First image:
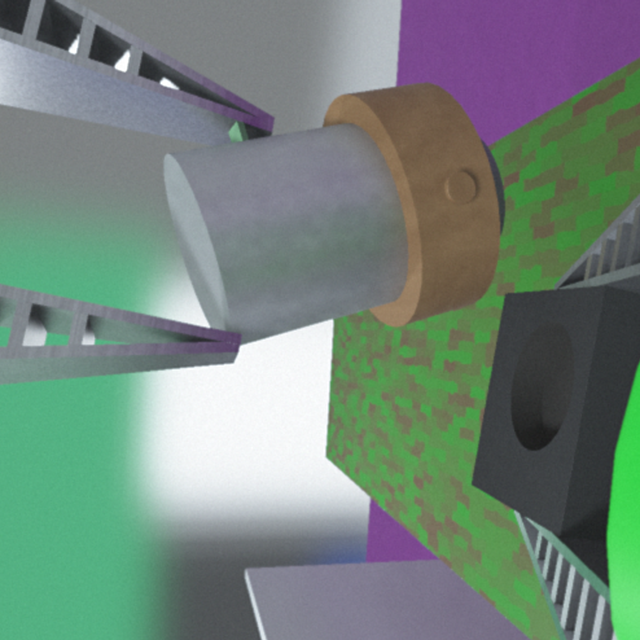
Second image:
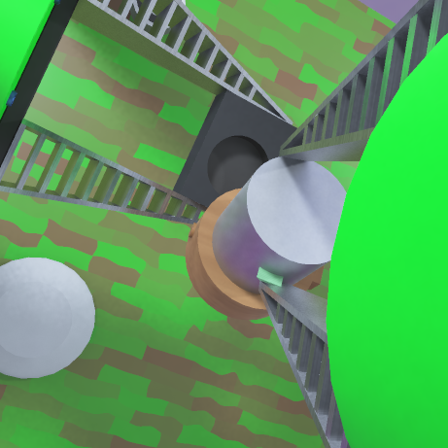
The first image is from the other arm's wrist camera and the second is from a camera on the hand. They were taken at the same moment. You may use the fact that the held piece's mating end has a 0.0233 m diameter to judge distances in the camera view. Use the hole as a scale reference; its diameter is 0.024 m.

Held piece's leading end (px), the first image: x=471, y=192
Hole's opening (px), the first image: x=540, y=385
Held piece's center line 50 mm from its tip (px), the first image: x=200, y=254
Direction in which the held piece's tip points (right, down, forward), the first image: [0.86, -0.30, 0.42]
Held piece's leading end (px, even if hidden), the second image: x=236, y=267
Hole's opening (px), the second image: x=238, y=168
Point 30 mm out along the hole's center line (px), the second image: x=267, y=167
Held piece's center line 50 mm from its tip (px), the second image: x=301, y=208
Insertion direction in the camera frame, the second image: [-0.28, -0.09, 0.96]
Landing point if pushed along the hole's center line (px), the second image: x=223, y=259
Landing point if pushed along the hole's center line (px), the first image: x=549, y=213
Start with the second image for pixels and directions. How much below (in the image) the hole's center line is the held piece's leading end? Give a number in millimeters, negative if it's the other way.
34.1
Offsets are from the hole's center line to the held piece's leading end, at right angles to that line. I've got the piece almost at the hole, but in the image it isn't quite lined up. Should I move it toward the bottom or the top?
top
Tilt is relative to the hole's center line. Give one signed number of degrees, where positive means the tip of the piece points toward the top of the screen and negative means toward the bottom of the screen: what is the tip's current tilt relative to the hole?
-27
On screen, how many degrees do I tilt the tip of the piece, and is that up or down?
27°, up
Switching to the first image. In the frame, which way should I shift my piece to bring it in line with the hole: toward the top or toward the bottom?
bottom
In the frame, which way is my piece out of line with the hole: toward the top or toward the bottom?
top
